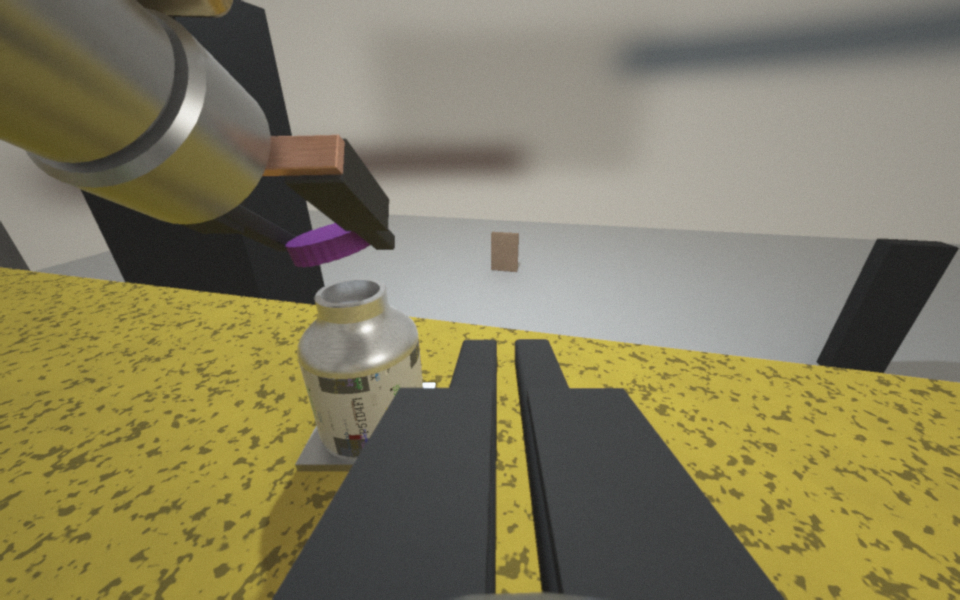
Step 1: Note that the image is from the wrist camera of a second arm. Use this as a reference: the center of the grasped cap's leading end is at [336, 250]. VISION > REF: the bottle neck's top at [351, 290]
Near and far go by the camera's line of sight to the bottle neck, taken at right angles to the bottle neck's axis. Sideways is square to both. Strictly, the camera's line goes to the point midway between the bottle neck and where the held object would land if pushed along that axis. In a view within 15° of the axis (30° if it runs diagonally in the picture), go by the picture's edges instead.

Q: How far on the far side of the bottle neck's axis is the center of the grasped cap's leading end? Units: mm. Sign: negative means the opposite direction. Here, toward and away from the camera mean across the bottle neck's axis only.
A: -2

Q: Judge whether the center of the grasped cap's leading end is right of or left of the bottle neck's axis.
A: left

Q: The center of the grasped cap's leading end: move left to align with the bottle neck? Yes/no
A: no

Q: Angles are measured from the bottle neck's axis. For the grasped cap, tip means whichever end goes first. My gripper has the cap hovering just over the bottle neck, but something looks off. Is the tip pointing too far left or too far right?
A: Too far right.
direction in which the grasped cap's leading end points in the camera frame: [0.22, 0.87, 0.44]
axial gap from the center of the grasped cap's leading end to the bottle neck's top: 33 mm
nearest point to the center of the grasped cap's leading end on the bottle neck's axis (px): [343, 248]
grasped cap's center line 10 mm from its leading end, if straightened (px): [334, 236]
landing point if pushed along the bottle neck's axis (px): [345, 293]
